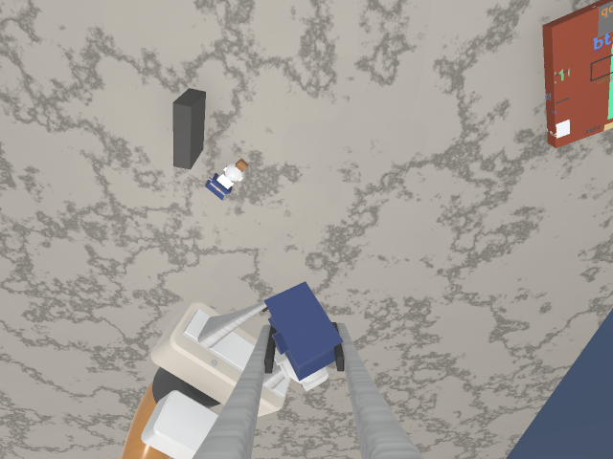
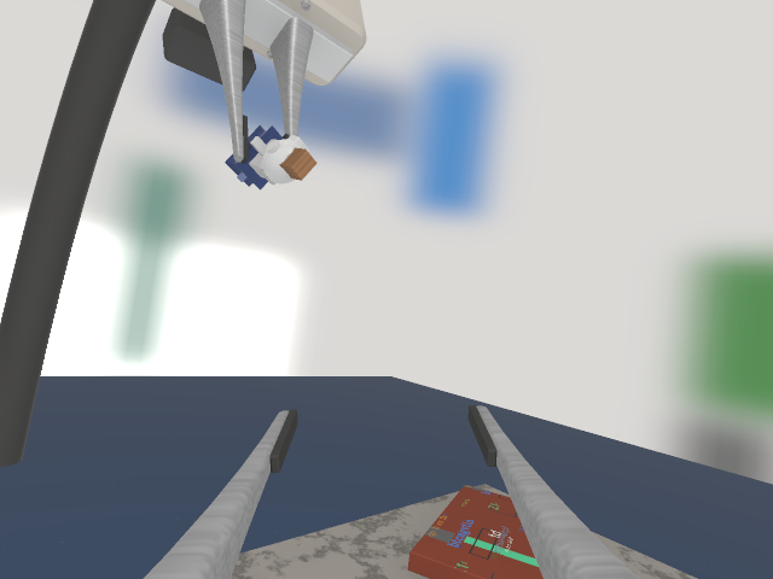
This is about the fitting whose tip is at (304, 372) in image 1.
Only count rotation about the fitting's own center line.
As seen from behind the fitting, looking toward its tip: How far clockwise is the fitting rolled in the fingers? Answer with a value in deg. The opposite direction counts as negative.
-27
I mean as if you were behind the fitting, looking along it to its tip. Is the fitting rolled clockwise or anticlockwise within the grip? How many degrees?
anticlockwise, 27°
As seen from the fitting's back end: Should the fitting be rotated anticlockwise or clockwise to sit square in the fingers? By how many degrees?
clockwise, 27°
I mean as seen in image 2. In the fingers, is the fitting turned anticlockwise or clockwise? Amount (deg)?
clockwise, 27°
